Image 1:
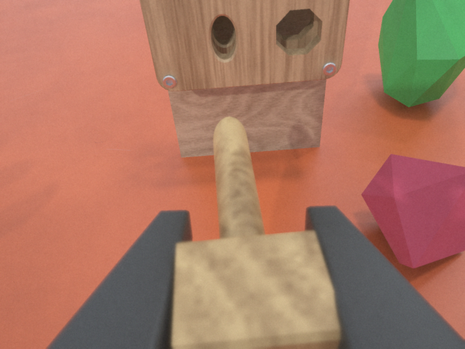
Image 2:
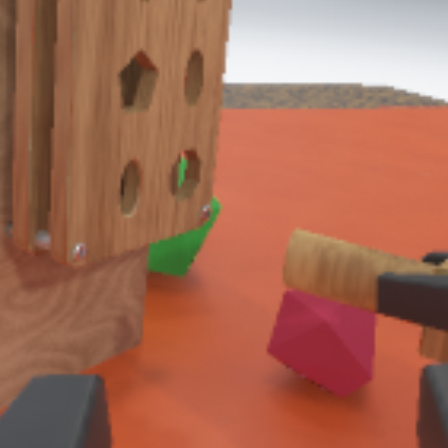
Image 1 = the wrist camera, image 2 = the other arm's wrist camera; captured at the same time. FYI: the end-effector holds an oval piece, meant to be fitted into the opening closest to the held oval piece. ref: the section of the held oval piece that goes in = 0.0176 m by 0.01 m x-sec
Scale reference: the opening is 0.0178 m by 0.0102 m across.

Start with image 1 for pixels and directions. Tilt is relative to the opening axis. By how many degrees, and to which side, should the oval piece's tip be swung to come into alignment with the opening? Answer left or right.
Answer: 3 degrees, right
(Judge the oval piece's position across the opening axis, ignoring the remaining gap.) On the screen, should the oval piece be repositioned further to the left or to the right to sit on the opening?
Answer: It should be repositioned further to the left.
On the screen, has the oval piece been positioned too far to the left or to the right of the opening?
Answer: It has been positioned too far to the right.
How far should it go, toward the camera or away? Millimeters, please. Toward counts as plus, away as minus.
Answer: +7.3 mm
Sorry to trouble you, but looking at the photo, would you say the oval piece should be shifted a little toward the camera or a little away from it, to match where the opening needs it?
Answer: toward
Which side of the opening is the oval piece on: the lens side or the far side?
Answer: the far side
